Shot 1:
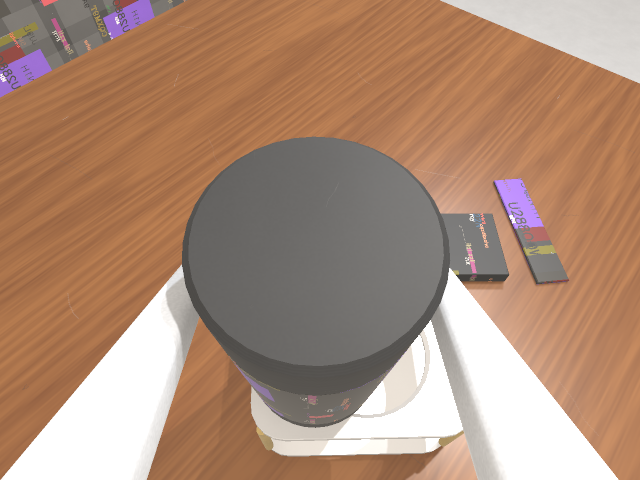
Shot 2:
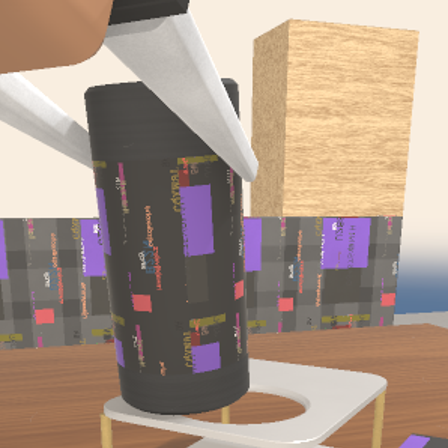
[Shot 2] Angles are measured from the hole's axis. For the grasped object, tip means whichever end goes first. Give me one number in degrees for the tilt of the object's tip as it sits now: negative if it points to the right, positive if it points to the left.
-3°
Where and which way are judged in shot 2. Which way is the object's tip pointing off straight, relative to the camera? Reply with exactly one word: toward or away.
away
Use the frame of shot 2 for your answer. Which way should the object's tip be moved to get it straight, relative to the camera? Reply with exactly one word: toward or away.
toward
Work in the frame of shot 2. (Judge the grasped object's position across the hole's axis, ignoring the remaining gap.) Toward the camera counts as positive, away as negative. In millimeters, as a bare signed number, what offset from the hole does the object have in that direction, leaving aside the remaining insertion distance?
-6
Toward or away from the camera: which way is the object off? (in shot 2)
Away from the camera
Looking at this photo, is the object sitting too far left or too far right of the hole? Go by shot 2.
It's sitting too far left.
